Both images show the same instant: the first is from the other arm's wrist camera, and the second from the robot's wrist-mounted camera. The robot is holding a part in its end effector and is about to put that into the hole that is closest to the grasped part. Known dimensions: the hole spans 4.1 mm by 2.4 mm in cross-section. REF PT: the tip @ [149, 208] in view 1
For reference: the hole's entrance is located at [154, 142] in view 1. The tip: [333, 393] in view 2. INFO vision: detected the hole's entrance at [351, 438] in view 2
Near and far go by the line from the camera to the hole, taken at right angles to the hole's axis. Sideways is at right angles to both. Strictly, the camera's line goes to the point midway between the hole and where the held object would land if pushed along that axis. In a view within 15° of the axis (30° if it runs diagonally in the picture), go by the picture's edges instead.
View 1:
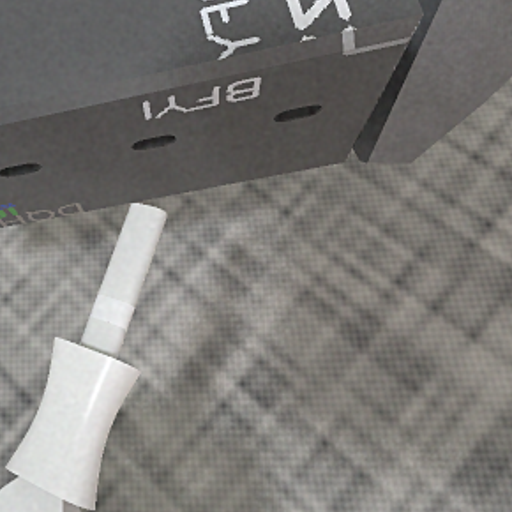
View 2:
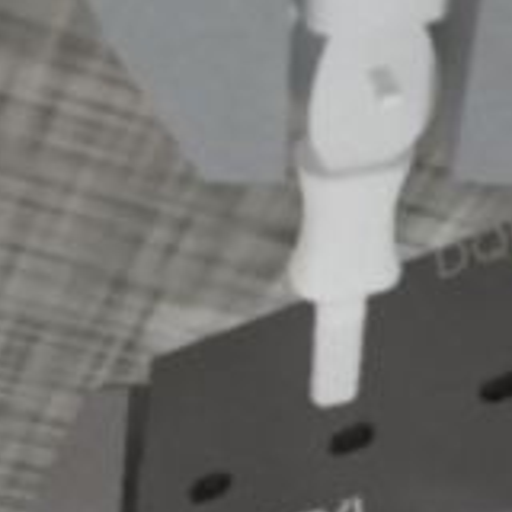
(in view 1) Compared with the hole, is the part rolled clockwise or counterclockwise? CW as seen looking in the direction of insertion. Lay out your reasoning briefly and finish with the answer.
Across its tip, its midline runs from [132, 204] to [166, 212]
Matched to the hole, that would run from [131, 202] to [167, 214]
So it's rolled about 15° counterclockwise
Answer: Counterclockwise
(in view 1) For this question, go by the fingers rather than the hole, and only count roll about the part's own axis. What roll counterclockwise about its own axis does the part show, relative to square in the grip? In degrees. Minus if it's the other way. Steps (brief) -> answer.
Across its tip, its midline runs from [132, 204] to [166, 212]
Square in the fingers, that would run from [131, 202] to [167, 214]
So it's rolled about 15° counterclockwise
Answer: +15
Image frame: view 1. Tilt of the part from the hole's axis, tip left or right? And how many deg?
Right, 30°
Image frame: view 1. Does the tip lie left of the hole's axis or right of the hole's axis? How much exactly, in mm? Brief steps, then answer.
Tip at [149, 208], hole at [154, 142]
Gap along the axis ≈ 6.7 mm
Pushed straight in, it lands at [135, 143]
Its miss has a component of 18.0 px left
Scale that way ≈ 10.41 px/mm
Offset = 18.0 / 10.41 = 1.7 mm
Answer: Left, 1.7 mm
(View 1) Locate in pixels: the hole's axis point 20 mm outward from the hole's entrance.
[199, 353]
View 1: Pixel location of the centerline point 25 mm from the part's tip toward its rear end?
[51, 481]
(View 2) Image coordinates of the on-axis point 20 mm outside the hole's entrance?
[233, 290]
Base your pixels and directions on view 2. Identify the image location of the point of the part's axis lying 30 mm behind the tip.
[358, 98]
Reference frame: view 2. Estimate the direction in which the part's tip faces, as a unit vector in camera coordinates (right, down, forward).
[-0.01, 0.77, 0.64]
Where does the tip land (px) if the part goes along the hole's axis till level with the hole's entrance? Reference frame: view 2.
[370, 440]
